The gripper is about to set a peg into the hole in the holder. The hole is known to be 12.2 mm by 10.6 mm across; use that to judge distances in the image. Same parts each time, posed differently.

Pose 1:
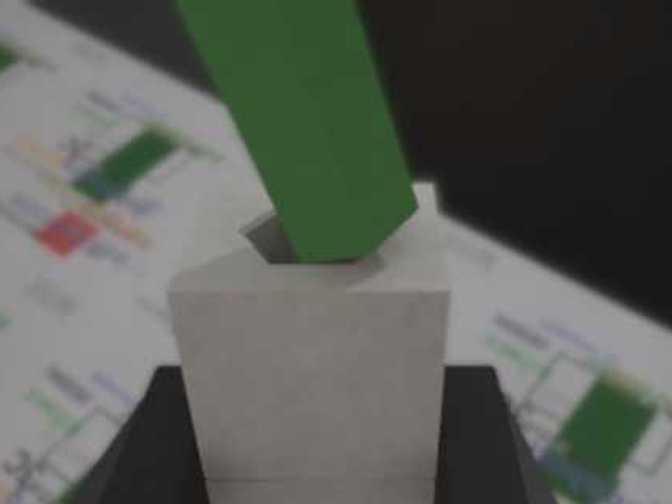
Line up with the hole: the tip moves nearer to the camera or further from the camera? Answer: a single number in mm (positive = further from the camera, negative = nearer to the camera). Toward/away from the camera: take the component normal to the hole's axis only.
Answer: +1.8
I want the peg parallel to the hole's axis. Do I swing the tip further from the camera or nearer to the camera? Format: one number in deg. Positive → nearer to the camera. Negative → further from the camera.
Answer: +4.7

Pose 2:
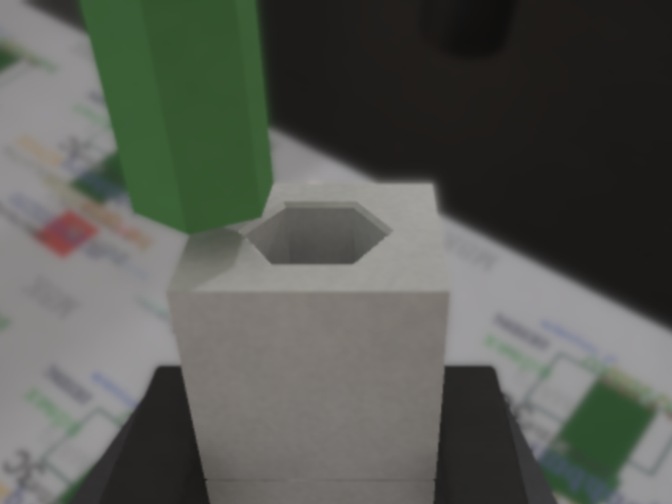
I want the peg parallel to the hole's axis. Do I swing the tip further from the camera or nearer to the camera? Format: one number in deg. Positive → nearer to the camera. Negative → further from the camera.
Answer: +3.8
